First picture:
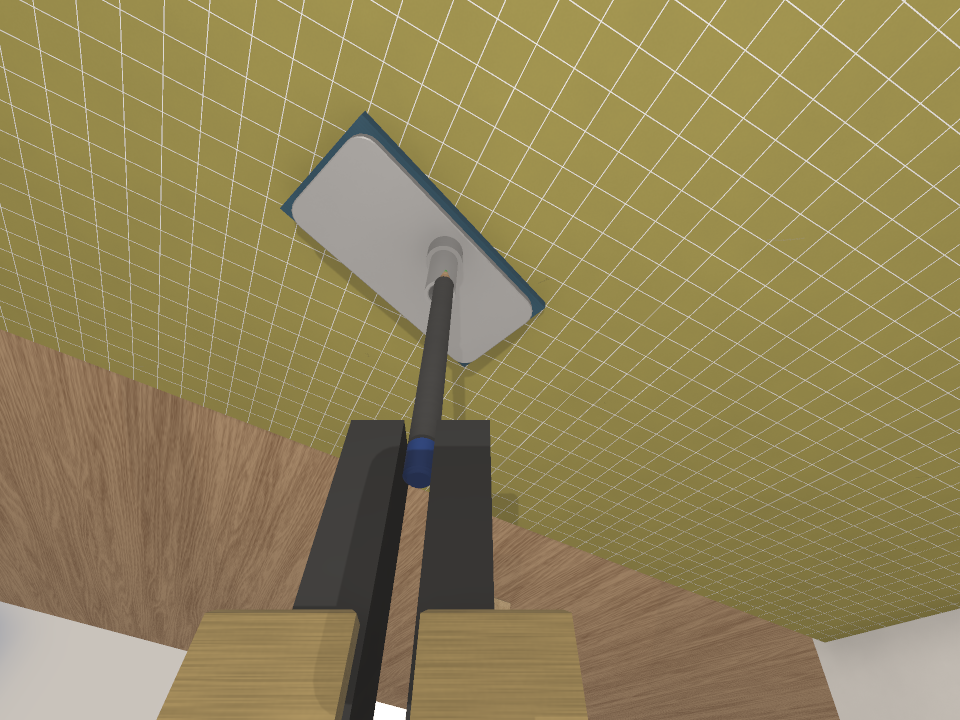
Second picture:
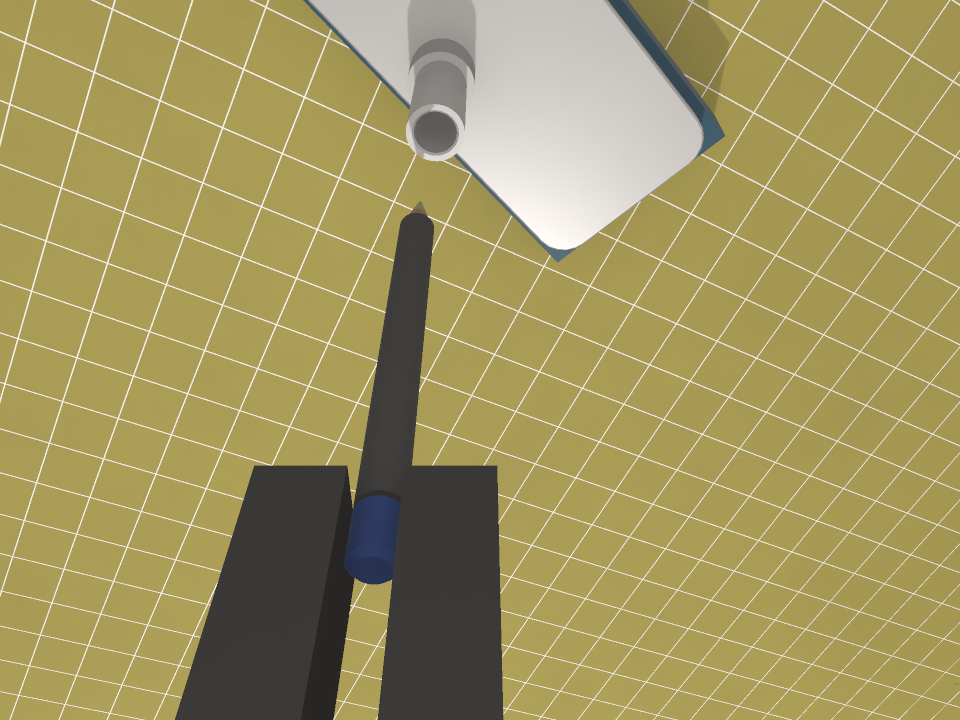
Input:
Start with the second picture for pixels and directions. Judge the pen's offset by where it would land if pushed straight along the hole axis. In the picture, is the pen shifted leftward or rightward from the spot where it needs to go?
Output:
It's shifted leftward.
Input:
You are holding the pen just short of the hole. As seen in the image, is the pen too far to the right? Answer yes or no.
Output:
No
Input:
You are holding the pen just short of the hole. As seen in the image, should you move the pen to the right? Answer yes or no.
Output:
Yes
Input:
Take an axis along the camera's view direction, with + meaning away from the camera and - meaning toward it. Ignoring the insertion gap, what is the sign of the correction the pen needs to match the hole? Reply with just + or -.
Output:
-
